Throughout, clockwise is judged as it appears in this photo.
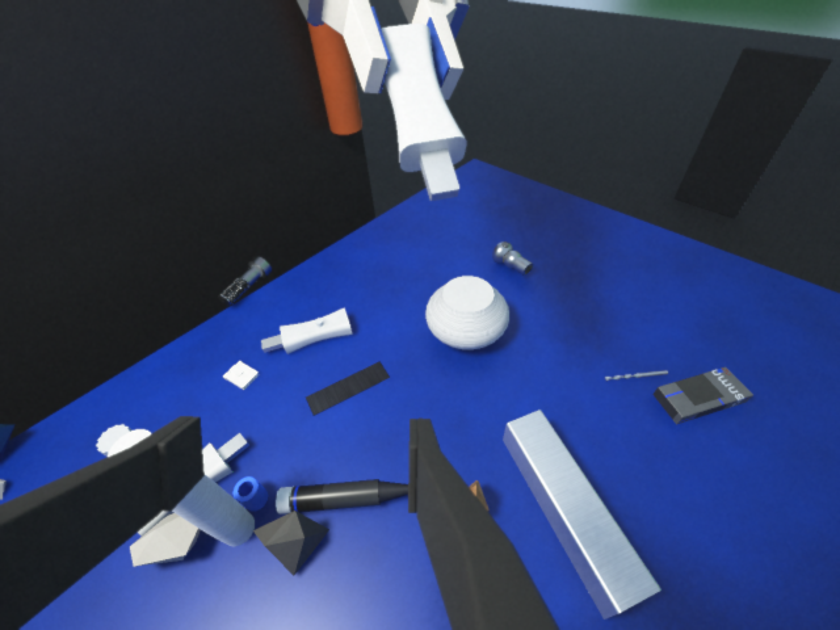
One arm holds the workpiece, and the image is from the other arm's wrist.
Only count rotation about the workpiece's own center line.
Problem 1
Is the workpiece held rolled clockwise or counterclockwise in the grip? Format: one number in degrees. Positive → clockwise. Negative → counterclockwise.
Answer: -17
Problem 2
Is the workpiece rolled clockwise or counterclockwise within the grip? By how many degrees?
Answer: 17 degrees counterclockwise
